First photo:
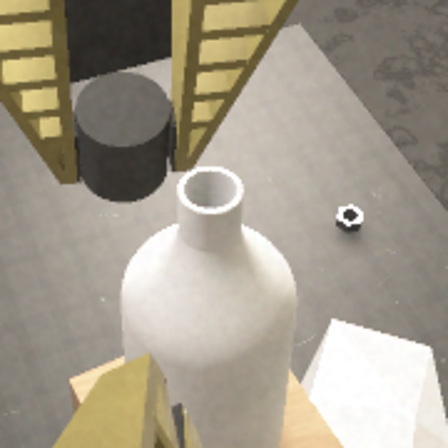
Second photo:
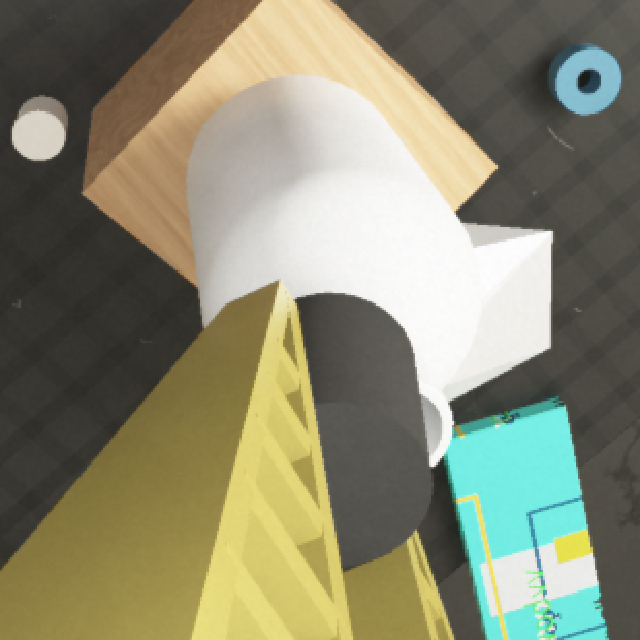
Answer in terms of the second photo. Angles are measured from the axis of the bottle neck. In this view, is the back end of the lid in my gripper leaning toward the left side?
Yes
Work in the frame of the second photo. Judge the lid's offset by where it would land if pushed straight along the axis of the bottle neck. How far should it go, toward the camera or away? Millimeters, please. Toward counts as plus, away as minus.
-24.4 mm
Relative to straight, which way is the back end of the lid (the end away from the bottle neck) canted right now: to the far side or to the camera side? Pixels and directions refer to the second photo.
Far side
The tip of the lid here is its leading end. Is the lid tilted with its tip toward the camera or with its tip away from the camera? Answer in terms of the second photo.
It's tilted 2° with its tip toward the camera.
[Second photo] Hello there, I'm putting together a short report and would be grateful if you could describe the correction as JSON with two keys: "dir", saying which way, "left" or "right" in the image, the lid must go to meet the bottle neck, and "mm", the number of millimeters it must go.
{"dir": "right", "mm": 6.0}
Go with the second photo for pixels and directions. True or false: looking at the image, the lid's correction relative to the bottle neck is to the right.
True
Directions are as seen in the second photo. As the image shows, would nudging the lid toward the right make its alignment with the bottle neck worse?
No
